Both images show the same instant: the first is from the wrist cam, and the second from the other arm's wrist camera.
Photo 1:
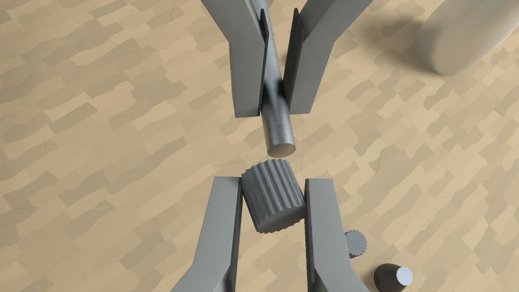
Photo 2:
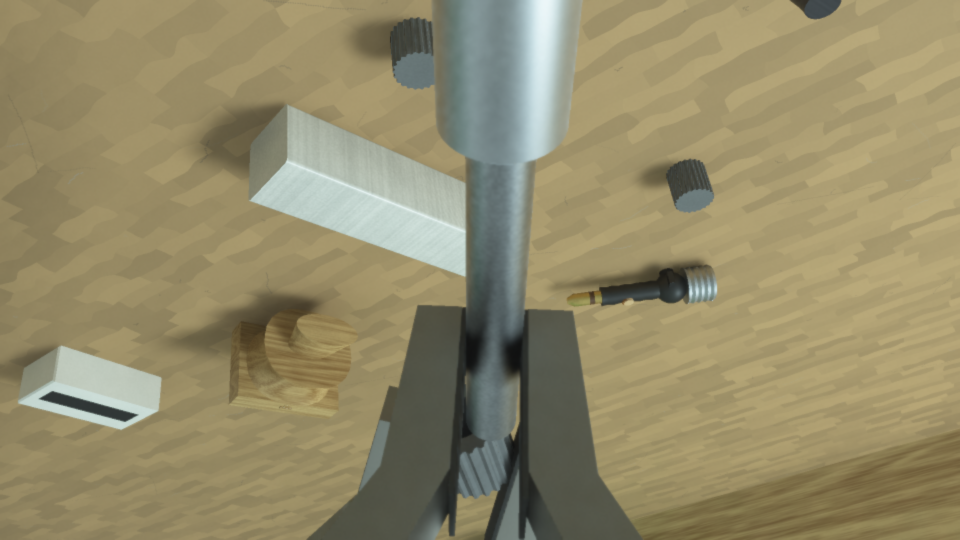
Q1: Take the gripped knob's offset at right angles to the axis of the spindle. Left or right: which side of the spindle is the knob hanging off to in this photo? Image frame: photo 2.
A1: left
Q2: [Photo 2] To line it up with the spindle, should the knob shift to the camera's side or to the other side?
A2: the camera's side
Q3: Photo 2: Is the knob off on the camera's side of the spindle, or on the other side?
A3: the other side
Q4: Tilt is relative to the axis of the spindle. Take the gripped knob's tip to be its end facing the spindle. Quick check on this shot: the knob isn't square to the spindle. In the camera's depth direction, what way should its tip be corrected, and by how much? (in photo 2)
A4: Toward the camera, 1.8°
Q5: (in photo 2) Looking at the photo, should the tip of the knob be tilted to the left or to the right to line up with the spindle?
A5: To the right.
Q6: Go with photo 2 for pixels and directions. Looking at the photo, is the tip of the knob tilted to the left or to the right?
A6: To the left.
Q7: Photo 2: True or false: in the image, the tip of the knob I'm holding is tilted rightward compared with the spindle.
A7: False
